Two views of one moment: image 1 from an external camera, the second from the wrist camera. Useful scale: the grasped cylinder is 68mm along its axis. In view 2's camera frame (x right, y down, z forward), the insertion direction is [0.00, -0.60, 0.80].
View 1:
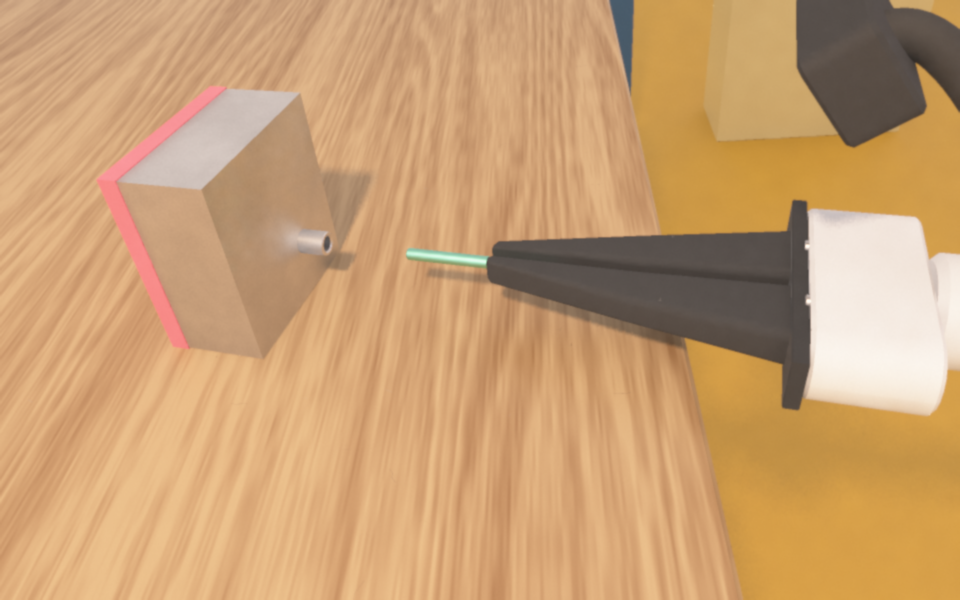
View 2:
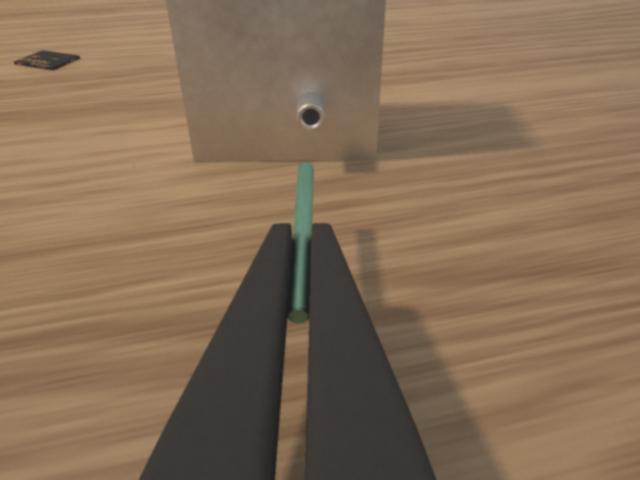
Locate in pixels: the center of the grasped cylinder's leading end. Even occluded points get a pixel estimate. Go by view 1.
(407, 253)
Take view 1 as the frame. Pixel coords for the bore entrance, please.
(328, 243)
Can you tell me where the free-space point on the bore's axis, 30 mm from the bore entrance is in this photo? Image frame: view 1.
(388, 250)
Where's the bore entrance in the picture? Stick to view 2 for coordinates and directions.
(310, 117)
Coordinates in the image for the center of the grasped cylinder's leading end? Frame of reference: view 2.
(305, 168)
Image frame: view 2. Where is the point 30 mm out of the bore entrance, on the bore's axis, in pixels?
(309, 154)
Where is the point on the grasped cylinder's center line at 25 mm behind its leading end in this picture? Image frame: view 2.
(303, 211)
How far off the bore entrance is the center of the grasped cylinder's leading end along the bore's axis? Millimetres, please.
39.7 mm
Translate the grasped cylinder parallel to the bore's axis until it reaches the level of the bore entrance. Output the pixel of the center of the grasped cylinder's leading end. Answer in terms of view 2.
(308, 117)
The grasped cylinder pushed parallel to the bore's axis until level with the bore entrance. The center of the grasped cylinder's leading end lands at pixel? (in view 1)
(327, 244)
